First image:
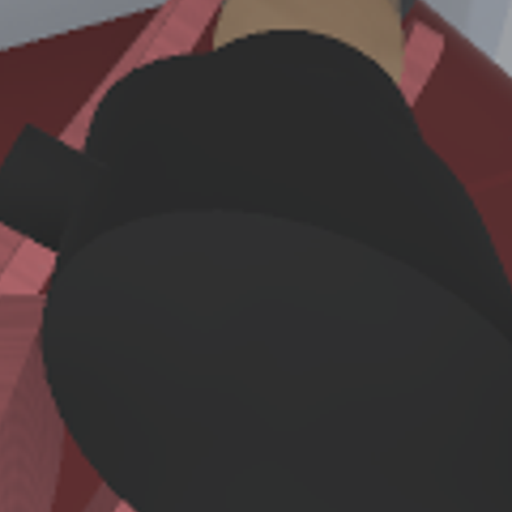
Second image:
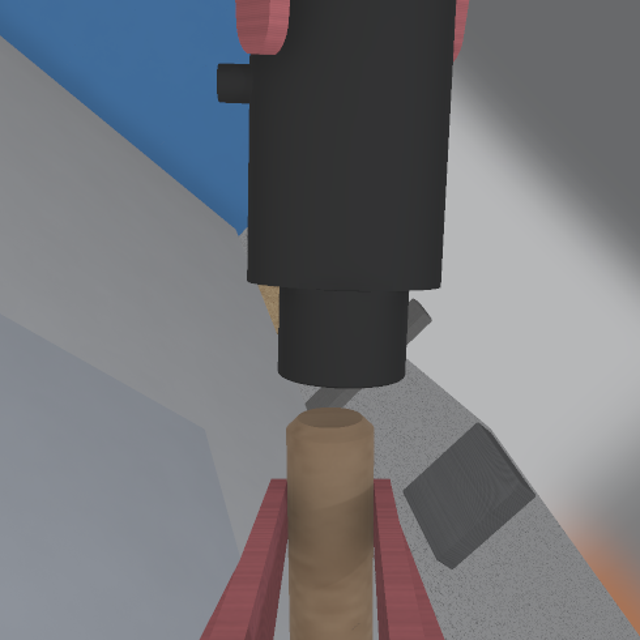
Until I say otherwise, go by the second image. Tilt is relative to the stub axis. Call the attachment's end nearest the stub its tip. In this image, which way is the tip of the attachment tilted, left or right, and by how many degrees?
Left, 2 degrees

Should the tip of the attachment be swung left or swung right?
It should be swung right.

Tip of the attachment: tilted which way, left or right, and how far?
2° to the left

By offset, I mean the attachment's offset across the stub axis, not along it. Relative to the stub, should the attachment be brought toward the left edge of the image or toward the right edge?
It should be brought toward the left edge.

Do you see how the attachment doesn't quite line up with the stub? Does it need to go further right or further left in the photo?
It needs to go further left.

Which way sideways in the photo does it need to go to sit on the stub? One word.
left

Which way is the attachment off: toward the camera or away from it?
Toward the camera, 6.2 mm.

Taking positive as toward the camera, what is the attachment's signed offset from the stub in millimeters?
+6.2 mm

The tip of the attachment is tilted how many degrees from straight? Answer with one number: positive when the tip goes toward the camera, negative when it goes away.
+2°

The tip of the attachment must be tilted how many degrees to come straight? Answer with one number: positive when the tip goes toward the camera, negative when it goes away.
-2°
